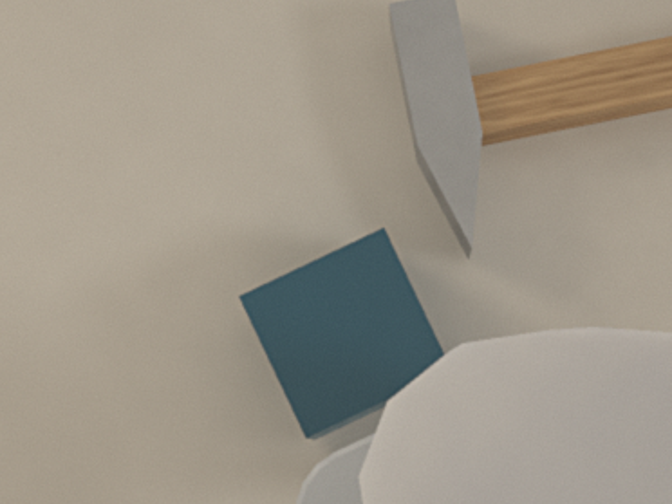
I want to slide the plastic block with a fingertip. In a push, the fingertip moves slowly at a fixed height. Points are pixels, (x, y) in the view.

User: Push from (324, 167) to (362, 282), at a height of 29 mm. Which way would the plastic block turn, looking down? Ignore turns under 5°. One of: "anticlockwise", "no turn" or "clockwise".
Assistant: clockwise
